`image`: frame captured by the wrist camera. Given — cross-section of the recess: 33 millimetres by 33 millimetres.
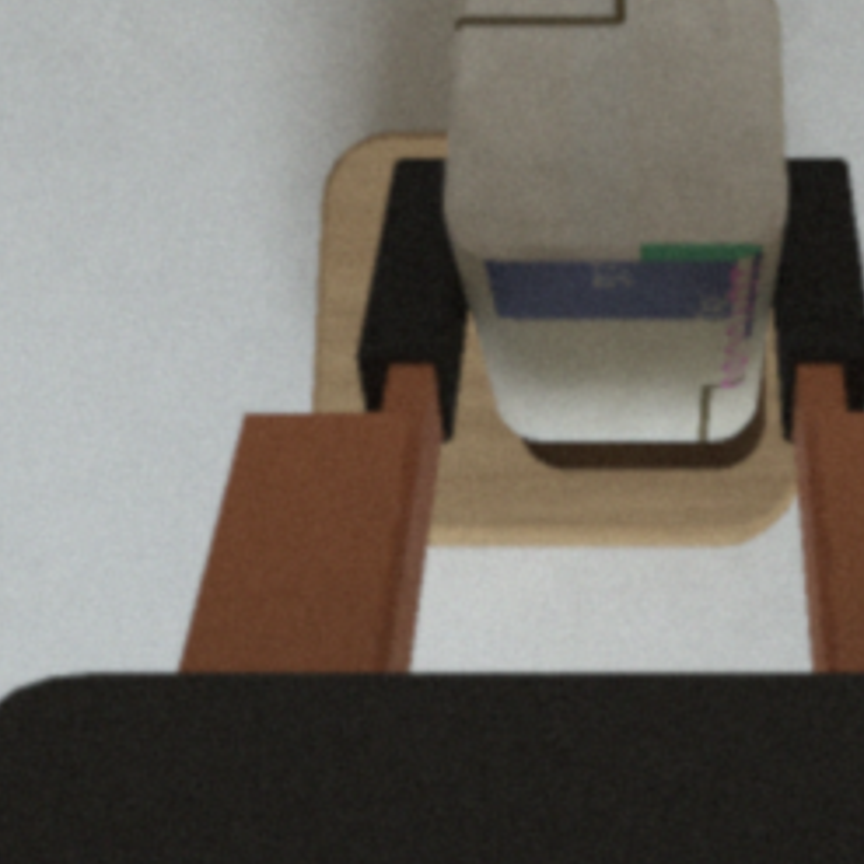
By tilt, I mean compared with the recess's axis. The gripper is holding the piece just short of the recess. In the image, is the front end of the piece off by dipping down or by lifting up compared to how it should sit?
down
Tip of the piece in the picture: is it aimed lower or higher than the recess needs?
lower
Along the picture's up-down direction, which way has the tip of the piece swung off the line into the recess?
Downward
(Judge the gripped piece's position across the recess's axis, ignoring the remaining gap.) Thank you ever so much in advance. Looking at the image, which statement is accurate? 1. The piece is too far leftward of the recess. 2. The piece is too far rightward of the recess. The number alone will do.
1
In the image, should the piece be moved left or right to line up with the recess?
Right
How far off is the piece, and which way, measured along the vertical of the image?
1.5 mm toward the bottom
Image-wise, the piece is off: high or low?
Low
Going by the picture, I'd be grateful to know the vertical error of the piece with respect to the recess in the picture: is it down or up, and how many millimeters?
Down, 1.5 mm
